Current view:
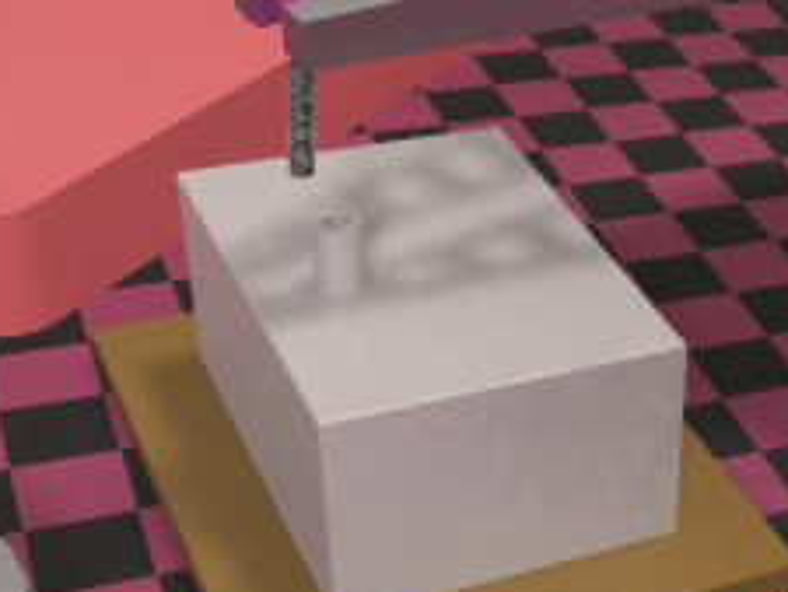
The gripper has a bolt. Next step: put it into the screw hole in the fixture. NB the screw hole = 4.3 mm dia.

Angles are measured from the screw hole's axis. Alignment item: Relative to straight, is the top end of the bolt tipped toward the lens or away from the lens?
The top end is tipped 6.8° away from the lens.
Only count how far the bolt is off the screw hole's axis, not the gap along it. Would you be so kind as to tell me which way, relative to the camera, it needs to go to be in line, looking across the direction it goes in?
Away from the camera
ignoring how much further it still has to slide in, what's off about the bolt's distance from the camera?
it's too close
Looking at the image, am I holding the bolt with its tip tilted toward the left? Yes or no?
Yes
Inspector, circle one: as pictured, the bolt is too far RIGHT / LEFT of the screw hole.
Left
